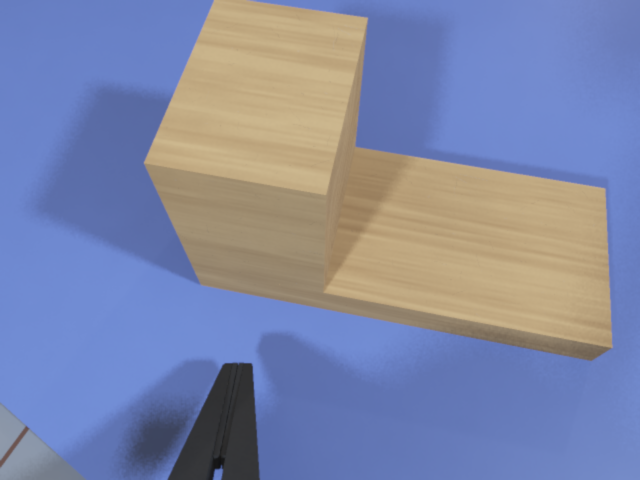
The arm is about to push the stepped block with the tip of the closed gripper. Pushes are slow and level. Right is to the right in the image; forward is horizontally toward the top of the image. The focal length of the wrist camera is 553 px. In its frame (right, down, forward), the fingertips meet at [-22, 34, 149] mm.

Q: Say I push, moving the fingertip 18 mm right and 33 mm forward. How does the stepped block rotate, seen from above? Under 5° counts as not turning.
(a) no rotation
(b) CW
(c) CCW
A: a

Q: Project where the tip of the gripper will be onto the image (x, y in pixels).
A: [306, 258]

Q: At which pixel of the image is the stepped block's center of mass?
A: [335, 192]

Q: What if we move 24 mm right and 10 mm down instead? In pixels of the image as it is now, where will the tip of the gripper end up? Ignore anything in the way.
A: [326, 376]

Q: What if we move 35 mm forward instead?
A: [246, 252]
